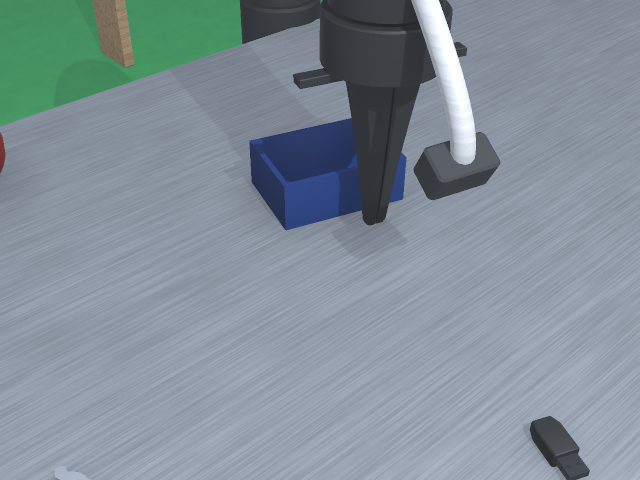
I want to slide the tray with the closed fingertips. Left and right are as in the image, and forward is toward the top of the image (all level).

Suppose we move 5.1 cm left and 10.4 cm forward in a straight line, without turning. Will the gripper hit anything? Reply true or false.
true
